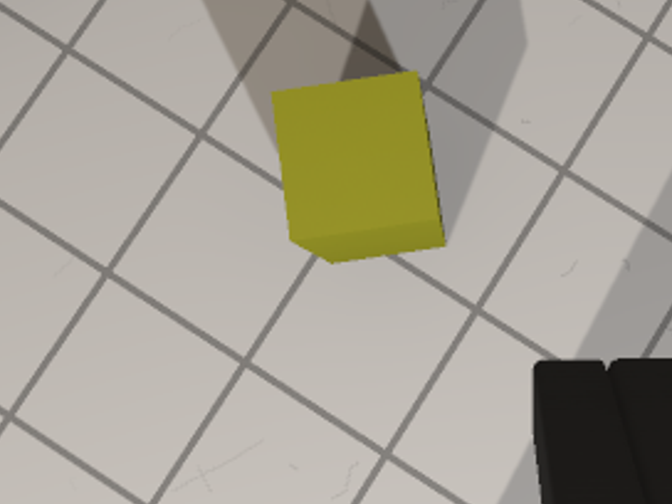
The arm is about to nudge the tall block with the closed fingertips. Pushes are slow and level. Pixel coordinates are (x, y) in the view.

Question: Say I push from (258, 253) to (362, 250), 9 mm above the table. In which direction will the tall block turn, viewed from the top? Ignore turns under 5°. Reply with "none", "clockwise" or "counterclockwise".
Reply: counterclockwise
